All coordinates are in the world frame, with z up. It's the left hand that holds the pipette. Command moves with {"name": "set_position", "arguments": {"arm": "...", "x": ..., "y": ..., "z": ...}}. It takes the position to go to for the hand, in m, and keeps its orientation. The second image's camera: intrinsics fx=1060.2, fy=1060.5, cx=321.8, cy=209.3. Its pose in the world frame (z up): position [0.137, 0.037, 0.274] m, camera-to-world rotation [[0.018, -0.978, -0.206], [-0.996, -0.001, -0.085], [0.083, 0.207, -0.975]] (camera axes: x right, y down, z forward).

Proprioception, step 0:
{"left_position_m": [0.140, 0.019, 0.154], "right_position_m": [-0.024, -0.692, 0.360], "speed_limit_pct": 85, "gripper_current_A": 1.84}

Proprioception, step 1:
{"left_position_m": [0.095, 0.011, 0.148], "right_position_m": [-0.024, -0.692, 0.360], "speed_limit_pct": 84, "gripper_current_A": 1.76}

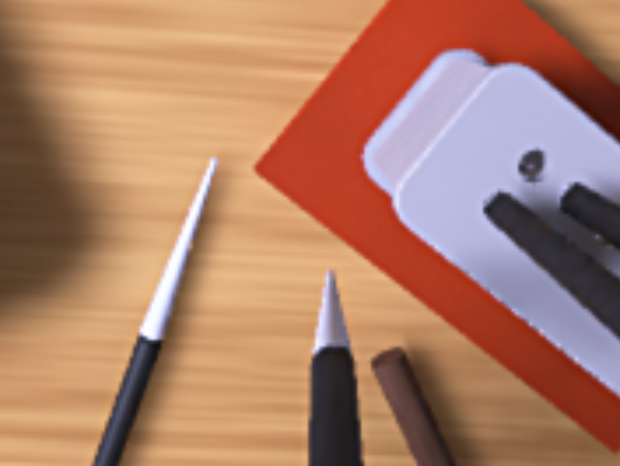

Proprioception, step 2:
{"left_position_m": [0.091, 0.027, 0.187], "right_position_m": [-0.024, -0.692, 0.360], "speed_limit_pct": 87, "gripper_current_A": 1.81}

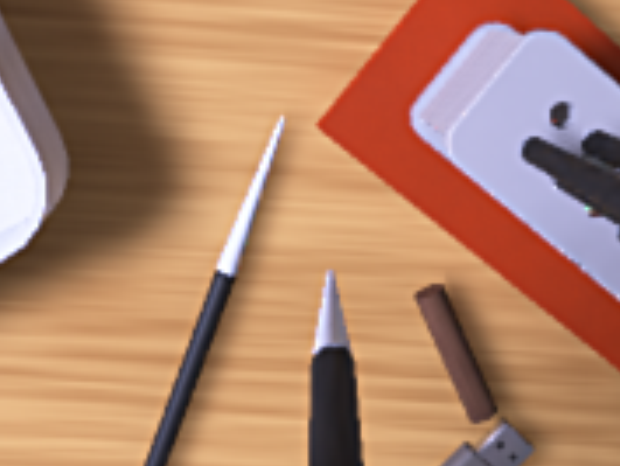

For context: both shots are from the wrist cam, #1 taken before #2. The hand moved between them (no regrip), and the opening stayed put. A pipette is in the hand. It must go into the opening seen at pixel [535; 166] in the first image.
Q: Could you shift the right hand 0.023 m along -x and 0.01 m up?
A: {"name": "set_position", "arguments": {"arm": "right", "x": -0.047, "y": -0.692, "z": 0.370}}
